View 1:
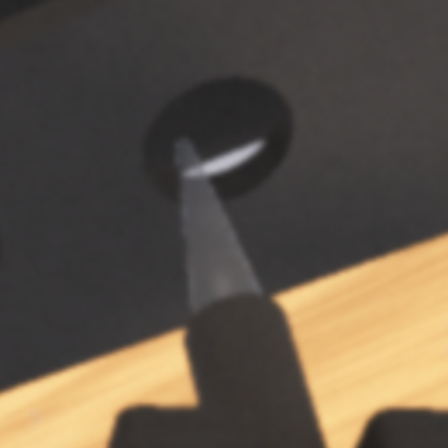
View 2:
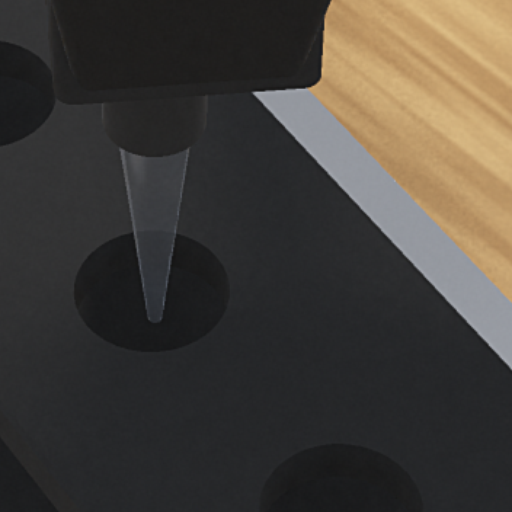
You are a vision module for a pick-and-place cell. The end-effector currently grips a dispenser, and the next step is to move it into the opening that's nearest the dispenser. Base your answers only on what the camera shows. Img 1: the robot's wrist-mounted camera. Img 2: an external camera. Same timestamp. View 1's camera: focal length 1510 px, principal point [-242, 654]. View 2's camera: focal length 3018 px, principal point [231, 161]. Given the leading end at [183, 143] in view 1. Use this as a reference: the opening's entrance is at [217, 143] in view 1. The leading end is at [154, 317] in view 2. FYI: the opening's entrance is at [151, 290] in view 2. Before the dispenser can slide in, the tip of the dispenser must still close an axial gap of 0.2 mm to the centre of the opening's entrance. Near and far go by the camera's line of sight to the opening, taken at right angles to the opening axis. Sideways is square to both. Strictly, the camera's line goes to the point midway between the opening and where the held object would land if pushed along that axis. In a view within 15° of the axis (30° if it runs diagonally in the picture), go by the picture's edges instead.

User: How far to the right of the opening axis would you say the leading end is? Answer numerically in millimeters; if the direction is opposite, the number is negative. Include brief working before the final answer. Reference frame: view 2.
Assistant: Leading end at [154, 317], opening at [151, 290]
Gap along the axis ≈ 0.2 mm
Pushed straight in, it lands at [154, 318]
Its miss has a component of 2.8 px to the right
Scale that way ≈ 12.5 px/mm
Offset = 2.8 / 12.5 = 0.2 mm
So: 0.2

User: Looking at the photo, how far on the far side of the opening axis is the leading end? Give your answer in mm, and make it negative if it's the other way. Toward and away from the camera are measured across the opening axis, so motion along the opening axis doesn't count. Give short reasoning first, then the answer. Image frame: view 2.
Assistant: View 2: leading end at [154, 317], opening at [151, 290]
View 1: leading end at [183, 143], opening at [217, 143]
Let g be the gap along the axis, d the offset away from view 2's camera, and s the offset to the right in view 2
s ≈ 0.2 mm
In view 2 it looks -2.2 mm out along the axis: 0.63 g + 0.78 d = -2.2
In view 1 it looks -2.6 mm across the axis (right is positive): 0.84 d - 0.54 s = -2.6
Solving: g = 0.2 mm, d = -3.0 mm
So: -3.0

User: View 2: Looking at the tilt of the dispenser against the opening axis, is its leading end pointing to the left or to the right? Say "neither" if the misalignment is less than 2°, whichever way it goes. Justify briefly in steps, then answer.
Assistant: Leading end at [154, 317]
20 mm back along its center line: [154, 151]
If it were straight, that would be at [153, 151]
The difference has a component of 1.6 px to the right
At about 13.39 px/mm, that's 1.6 / 13.39 = 0.1 mm
Its tail end leans asin(0.1 / 20) = 0° that way
So: neither
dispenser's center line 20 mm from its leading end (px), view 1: [226, 300]
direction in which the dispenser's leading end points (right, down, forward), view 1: [0.00, -0.80, 0.60]
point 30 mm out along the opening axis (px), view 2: [148, 31]
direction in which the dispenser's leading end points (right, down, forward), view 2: [-0.02, 0.66, 0.75]
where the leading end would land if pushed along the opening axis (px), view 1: [182, 142]
